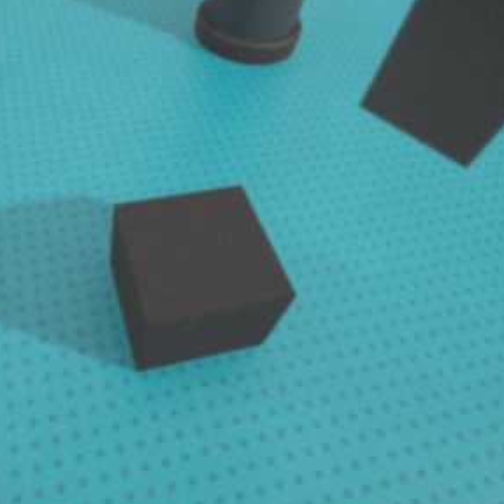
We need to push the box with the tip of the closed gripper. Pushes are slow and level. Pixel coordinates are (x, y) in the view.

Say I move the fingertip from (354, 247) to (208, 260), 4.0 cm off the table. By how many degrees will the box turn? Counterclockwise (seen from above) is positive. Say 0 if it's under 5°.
0

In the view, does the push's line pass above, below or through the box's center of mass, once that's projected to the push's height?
Through it

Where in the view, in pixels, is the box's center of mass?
(190, 276)
